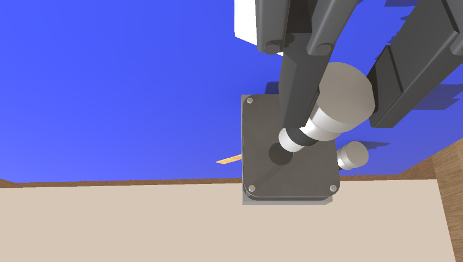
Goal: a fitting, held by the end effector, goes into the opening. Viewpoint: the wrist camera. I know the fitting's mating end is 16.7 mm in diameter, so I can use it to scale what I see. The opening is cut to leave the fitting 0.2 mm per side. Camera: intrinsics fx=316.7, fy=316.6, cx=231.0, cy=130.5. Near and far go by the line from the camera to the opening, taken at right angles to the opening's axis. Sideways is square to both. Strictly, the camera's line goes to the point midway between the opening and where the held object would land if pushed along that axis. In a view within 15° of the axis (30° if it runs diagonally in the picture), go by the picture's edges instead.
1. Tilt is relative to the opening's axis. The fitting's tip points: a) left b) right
a
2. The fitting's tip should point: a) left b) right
b
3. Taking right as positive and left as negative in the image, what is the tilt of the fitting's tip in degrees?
-10.1°
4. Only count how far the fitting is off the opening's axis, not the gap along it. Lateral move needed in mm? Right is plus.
-1.9 mm
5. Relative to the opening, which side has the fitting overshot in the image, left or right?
Right
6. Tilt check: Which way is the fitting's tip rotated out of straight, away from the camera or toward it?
The tip is rotated 6.1° toward the camera.
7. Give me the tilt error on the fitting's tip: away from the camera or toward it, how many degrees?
Toward the camera, 6.1°
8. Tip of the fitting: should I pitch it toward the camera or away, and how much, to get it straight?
Away, 6.1°
